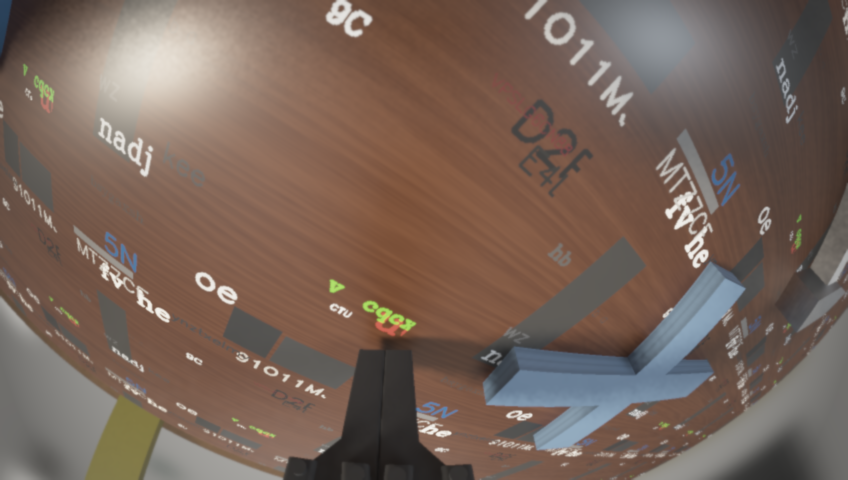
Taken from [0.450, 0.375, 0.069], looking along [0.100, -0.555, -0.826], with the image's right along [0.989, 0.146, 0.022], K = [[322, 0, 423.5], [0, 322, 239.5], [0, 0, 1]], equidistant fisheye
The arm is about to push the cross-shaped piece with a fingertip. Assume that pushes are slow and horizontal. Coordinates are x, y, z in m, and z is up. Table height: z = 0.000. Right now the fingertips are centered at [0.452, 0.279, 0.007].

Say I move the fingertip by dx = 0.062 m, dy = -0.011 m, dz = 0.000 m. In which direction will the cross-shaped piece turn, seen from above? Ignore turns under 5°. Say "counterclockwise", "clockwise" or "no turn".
no turn
